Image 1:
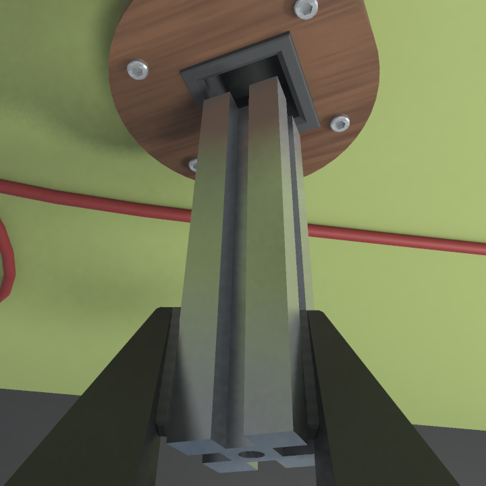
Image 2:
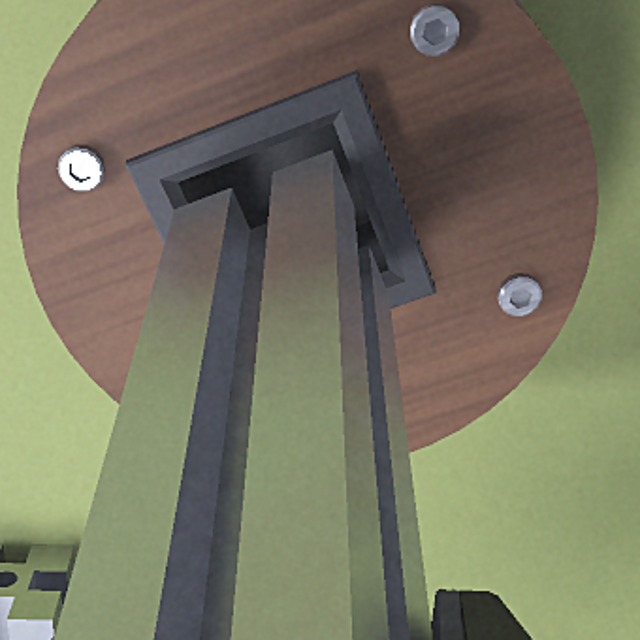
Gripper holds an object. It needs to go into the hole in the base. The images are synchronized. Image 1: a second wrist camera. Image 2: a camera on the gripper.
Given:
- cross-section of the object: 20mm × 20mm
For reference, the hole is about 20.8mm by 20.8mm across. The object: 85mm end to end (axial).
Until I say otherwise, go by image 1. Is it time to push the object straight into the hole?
Yes. It's lined up and straight, so guide it straight in.
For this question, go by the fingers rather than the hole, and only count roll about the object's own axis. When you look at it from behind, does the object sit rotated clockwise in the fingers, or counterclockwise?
counterclockwise
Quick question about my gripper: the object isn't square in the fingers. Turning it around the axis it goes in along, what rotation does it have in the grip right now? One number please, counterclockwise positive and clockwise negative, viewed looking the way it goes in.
22°
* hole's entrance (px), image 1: (253, 102)
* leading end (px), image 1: (253, 118)
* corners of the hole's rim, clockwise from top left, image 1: (203, 83), (277, 57), (300, 119), (233, 139)
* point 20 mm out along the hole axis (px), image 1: (253, 150)
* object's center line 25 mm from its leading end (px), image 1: (253, 185)
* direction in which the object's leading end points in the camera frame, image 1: [0.02, -0.79, 0.61]
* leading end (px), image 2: (283, 254)
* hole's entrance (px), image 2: (285, 231)
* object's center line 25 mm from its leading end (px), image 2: (278, 351)
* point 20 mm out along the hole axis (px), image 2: (281, 300)
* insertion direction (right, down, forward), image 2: [0.01, -0.53, 0.85]
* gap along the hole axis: 7.1 mm
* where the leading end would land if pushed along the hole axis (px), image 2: (285, 231)
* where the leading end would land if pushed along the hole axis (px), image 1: (253, 102)
